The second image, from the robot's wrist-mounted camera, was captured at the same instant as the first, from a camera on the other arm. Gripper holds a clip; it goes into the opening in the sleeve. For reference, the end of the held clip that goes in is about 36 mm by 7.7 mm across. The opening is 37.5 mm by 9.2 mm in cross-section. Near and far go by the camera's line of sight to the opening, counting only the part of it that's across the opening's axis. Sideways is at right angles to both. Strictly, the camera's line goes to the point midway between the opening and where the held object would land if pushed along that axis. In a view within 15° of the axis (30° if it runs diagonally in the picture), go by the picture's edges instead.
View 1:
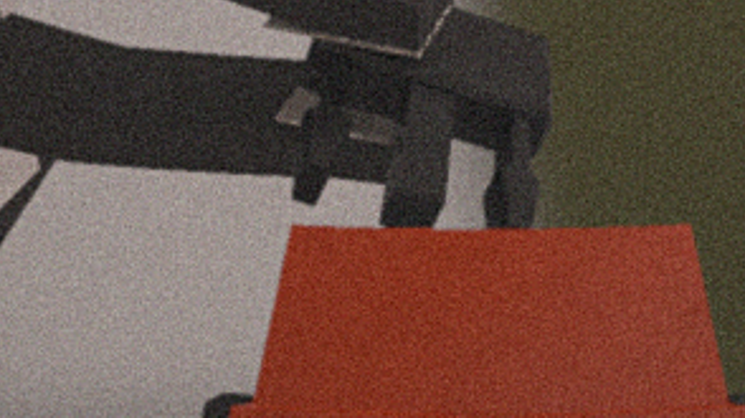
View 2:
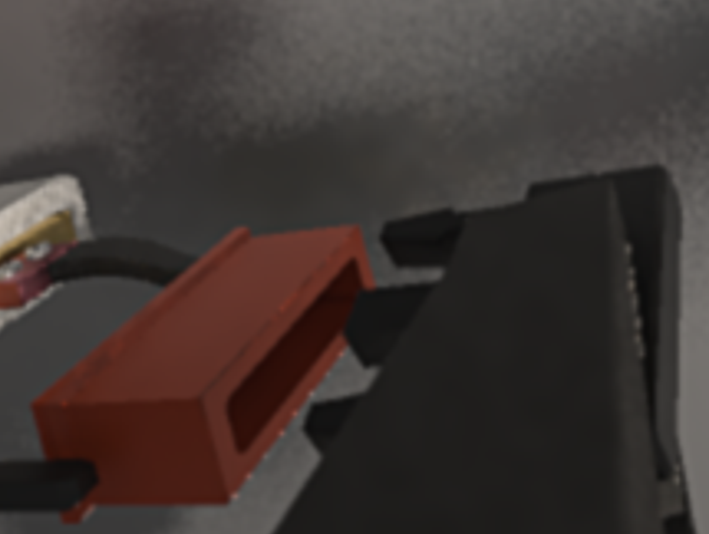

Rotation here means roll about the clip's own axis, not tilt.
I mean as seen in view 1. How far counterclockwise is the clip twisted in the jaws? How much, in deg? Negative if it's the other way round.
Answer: -21
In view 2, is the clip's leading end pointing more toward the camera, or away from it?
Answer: away
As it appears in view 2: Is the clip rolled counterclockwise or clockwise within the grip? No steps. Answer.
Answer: counterclockwise
